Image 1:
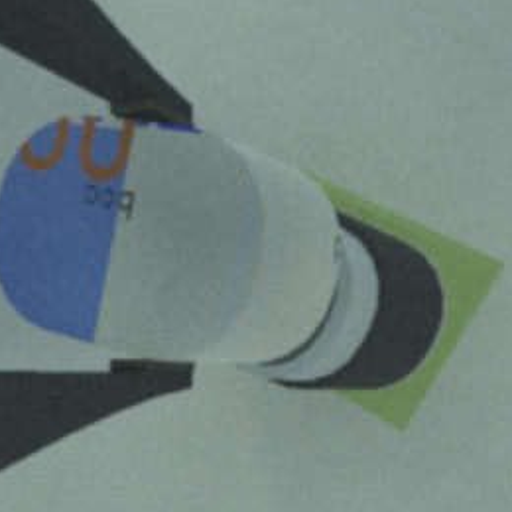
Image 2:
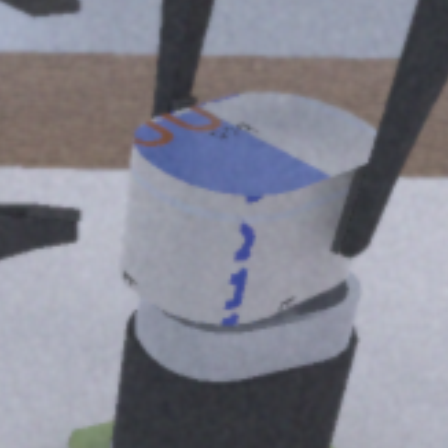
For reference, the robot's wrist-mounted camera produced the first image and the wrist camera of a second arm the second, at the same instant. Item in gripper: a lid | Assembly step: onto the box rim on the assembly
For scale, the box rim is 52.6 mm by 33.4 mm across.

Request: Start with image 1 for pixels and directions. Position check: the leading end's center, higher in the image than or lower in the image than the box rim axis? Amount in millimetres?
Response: higher, 2.5 mm
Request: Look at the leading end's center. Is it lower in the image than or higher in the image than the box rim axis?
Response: higher
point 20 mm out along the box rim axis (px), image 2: [266, 207]
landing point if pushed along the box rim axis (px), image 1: [220, 256]
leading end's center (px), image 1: [205, 253]
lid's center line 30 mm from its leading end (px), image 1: [116, 234]
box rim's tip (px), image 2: [251, 283]
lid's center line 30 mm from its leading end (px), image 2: [259, 142]
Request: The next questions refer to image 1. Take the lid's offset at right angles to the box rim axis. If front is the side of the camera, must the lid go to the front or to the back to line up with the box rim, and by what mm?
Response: To the front, 4.0 mm.
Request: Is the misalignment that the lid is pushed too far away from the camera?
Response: Yes
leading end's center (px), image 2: [236, 261]
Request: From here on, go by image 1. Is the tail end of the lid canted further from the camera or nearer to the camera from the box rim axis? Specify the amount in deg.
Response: 0°
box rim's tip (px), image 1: [234, 272]
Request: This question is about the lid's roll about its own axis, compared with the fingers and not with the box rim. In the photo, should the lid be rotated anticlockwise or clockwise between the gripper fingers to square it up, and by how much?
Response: It should be rotated 14° anticlockwise between the fingers.
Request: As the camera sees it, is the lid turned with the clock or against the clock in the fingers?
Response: with
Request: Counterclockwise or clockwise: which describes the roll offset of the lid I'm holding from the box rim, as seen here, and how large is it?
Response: Counterclockwise, 15°.
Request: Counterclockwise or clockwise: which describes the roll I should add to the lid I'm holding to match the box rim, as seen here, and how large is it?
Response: Clockwise, 15°.
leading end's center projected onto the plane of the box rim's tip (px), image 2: [232, 283]
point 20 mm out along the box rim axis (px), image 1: [181, 261]
